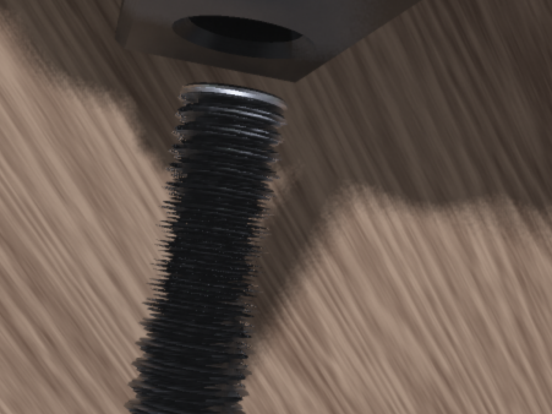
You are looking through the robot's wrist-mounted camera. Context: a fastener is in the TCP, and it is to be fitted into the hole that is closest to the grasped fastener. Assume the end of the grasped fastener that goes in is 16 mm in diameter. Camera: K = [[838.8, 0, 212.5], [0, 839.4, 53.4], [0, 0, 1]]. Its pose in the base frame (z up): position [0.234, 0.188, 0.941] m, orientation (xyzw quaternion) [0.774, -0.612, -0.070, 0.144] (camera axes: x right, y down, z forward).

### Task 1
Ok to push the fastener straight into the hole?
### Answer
Yes. It's lined up and straight, so guide it straight in.

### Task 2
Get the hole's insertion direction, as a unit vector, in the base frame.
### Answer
[0.86, 0.01, -0.51]

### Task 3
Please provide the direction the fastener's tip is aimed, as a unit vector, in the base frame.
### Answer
[0.86, 0.01, -0.51]

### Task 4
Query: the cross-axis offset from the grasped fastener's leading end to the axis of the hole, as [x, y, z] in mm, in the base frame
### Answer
[0.0, 0.0, 0.0]

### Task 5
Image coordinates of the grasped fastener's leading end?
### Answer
(234, 95)

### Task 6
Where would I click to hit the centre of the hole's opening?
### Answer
(243, 38)

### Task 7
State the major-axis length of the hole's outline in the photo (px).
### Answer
117

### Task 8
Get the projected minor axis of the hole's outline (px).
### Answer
30

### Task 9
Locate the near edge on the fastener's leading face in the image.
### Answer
(236, 85)

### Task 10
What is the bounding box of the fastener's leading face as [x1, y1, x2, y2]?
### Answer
[183, 82, 285, 107]

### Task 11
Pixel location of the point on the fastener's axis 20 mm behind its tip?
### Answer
(211, 239)

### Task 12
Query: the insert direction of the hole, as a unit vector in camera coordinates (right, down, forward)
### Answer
[0.16, -0.96, 0.24]

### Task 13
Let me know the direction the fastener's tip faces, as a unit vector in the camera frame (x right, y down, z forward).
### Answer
[0.16, -0.96, 0.24]

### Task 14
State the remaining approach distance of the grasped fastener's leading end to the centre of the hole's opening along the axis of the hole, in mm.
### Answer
8.4 mm

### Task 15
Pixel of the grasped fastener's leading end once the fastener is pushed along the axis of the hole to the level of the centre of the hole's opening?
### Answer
(243, 38)

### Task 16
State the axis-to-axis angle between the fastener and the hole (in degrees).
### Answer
0
